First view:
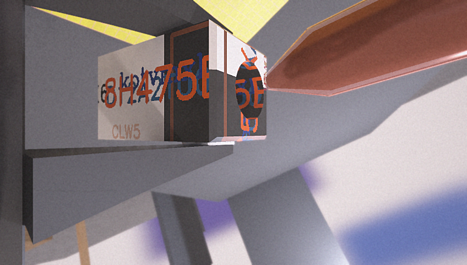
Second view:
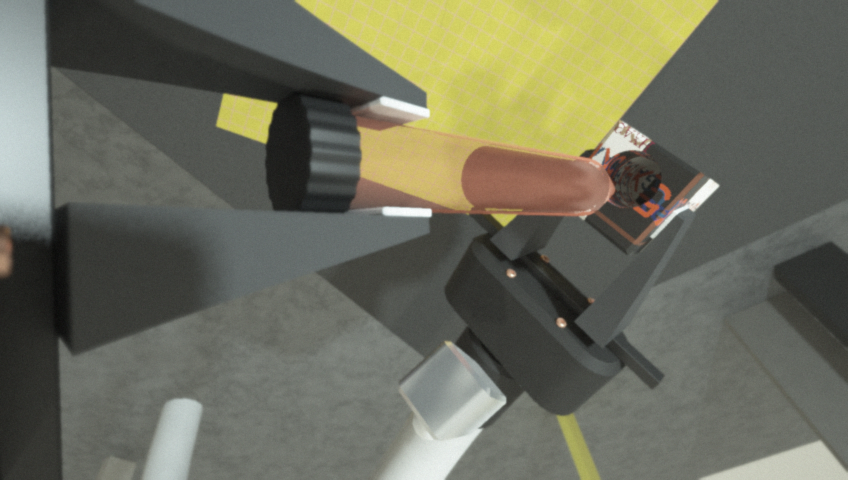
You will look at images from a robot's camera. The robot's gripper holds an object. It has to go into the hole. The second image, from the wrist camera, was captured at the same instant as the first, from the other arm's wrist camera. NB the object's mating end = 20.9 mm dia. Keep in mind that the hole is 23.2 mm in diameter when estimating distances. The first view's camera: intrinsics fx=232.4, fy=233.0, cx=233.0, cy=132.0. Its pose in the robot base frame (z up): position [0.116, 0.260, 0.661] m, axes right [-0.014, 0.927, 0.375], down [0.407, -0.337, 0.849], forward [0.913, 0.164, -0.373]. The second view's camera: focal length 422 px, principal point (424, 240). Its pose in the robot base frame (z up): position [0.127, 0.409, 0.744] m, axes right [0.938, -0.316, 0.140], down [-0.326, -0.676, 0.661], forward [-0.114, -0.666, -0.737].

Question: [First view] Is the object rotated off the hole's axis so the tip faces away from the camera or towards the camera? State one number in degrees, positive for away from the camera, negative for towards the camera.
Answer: +5
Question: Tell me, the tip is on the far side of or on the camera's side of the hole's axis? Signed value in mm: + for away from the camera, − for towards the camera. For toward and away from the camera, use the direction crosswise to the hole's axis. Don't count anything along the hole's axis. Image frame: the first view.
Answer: -6.3
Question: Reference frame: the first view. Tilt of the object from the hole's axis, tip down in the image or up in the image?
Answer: Down
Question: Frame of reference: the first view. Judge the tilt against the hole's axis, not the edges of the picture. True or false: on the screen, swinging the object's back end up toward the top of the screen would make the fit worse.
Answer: True
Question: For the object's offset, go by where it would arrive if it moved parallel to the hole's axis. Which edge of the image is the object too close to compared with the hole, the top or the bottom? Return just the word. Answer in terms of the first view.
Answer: top
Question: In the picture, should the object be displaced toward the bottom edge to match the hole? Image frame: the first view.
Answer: Yes
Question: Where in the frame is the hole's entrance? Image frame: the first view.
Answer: (251, 90)
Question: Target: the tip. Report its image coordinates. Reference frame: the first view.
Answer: (267, 82)
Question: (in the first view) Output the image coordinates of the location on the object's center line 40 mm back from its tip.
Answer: (408, 28)
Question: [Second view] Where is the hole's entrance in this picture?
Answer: (628, 179)
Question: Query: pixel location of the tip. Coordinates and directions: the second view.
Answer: (608, 190)
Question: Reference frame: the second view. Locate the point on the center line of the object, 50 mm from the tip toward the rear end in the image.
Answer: (527, 181)
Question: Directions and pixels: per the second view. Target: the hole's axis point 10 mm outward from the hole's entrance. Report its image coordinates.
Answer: (622, 177)
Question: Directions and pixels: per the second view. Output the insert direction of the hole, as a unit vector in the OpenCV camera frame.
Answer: [0.62, -0.04, 0.78]
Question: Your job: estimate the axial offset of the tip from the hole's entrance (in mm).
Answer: 10.1 mm
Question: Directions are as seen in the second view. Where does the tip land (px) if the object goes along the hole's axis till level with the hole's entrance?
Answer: (615, 191)
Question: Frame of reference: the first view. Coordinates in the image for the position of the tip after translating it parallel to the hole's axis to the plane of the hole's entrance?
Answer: (242, 85)
